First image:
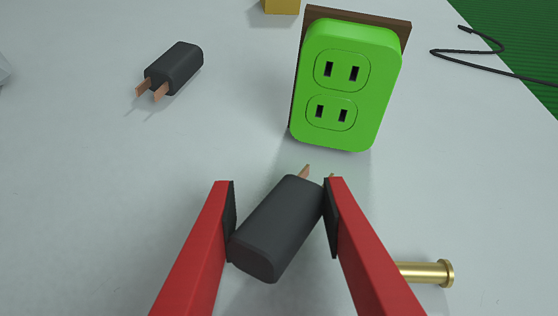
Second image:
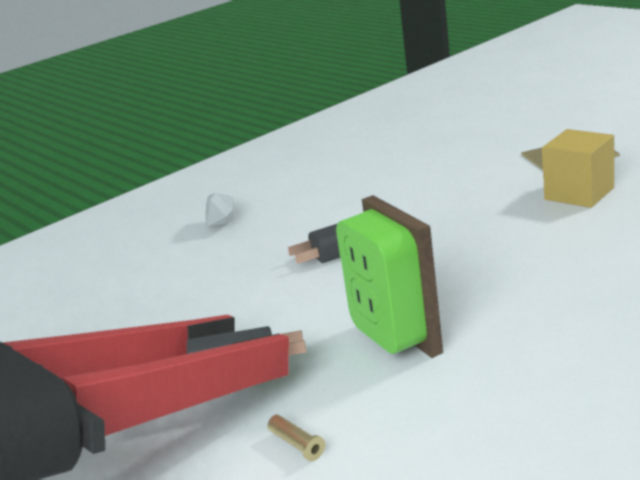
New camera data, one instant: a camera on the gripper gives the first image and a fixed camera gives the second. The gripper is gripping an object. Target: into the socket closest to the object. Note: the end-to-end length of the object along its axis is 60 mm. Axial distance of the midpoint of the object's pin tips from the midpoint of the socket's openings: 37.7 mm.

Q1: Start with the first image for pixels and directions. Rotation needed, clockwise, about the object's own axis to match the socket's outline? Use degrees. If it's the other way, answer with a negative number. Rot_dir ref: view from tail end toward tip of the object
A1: 7
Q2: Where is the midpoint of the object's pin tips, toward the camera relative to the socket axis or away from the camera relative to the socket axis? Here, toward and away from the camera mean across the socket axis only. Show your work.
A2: The first image: tip at (320, 173), socket at (330, 113)
The second image: tip at (304, 340), socket at (364, 300)
Let g be the gap along the axis, d the offset away from the first image's camera, and s the offset to the right in the first image
s ≈ -1.2 mm
In the first image it looks 28.7 mm out along the axis: 0.57 g + 0.82 d = 28.7
In the second image it looks 36.7 mm out along the axis: 0.92 g + 0.19 d - 0.35 s = 36.7
Solving: g = 37.6 mm, d = 8.9 mm
Answer: away
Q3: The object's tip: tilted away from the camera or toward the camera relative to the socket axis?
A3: away
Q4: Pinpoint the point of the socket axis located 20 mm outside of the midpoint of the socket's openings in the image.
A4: (327, 136)
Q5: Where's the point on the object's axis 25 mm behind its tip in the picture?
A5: (295, 205)
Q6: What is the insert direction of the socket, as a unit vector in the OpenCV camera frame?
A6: [0.18, -0.66, 0.73]
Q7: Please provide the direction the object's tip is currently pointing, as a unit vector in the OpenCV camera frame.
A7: [0.51, -0.52, 0.69]
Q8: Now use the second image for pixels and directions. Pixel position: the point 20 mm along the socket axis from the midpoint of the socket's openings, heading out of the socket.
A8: (332, 314)
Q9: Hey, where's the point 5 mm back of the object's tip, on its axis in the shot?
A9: (294, 342)
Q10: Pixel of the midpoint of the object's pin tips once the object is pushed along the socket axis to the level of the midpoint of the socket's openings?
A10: (366, 314)
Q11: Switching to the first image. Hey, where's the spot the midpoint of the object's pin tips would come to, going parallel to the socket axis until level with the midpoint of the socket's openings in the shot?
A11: (326, 126)
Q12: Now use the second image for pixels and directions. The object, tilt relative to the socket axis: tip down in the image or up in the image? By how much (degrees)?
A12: down, 13 degrees
